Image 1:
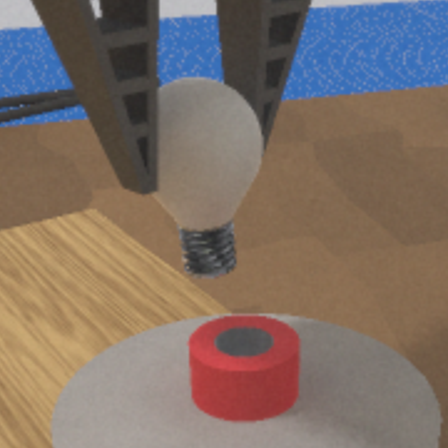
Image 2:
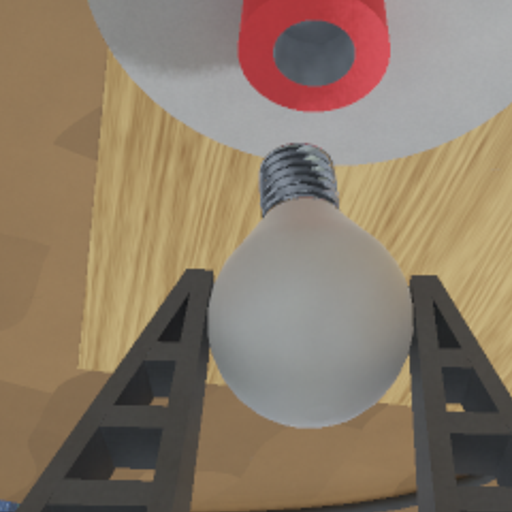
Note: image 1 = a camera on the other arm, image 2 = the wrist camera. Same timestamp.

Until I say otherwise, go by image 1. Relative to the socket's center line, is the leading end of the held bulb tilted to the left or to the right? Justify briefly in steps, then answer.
Leading end at [210, 266]
30 mm back along its center line: [197, 154]
If it were straight, that would be at [205, 151]
The difference has a component of 7.5 px to the left
At about 4.24 px/mm, that's 7.5 / 4.24 = 1.8 mm
Its back end leans asin(1.8 / 30) = 3° that way, so its leading end points to the right
So: right
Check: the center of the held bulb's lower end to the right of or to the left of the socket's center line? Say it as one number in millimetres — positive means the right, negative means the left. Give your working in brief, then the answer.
Leading end at [210, 266], socket at [244, 341]
Gap along the axis ≈ 15.0 mm
Pushed straight in, it lands at [212, 317]
Its miss has a component of 30.9 px to the left
Scale that way ≈ 3.88 px/mm
Offset = 30.9 / 3.88 = 8.0 mm
So: -8.0
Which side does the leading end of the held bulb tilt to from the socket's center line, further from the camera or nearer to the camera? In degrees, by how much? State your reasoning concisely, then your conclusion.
If it were straight, the held bulb would be seen about 64° from end-on
It's seen about 61° from end-on
Its back end leans 64 - 61 = 3° nearer to the camera, so its leading end points further from the camera
So: further, 3°
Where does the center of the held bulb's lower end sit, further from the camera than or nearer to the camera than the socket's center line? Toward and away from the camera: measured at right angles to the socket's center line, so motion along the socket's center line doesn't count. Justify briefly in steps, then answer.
Image 1: leading end at [210, 266], socket at [244, 341]
Image 2: leading end at [296, 168], socket at [314, 54]
Let g be the gap along the axis, d the offset away from image 1's camera, and s the offset to the right in image 1
s ≈ -8.0 mm
In image 1 it looks 19.3 mm out along the axis: 0.86 g + 0.51 d + 0.01 s = 19.3
In image 2 it looks -3.4 mm across the axis (right is positive): -0.71 d - 0.7 s = -3.4
Solving: g = 15.0 mm, d = 12.7 mm
So: further
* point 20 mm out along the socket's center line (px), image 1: [242, 269]
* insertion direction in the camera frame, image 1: [0.00, 0.83, 0.56]
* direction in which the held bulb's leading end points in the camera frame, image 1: [0.06, 0.79, 0.61]
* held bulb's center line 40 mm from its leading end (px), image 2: [315, 365]
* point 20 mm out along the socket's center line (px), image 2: [314, 126]
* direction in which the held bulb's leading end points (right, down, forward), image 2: [-0.11, -0.66, 0.74]
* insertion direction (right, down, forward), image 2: [-0.03, -0.66, 0.75]
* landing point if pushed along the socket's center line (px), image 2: [297, 114]
